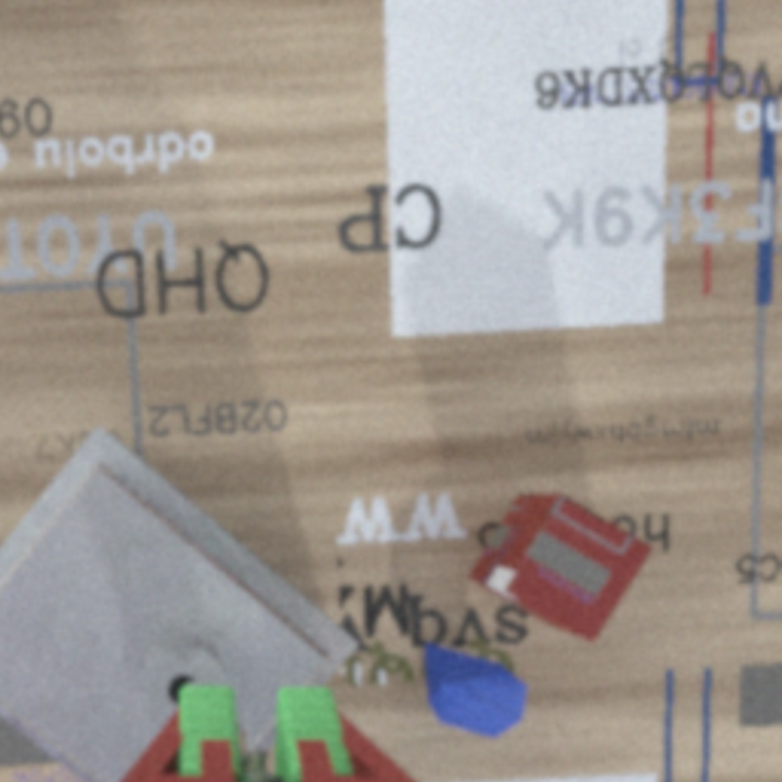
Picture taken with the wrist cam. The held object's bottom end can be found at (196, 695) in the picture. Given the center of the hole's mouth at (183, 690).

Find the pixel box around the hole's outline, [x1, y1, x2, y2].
[167, 674, 199, 706]

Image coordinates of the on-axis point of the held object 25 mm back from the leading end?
(223, 729)

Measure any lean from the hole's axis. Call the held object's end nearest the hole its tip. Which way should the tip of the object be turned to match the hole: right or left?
Right

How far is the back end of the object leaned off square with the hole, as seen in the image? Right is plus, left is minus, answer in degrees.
7°

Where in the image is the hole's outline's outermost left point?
(167, 690)

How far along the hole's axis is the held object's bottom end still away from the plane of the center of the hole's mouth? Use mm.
Can't tell exactly when looking along the axis: about 0 to 18 mm. A look from the side would settle it.

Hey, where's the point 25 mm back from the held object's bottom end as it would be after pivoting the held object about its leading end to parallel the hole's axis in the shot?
(197, 729)

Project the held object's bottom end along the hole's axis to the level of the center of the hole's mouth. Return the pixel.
(196, 691)

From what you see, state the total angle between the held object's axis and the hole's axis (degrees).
8°
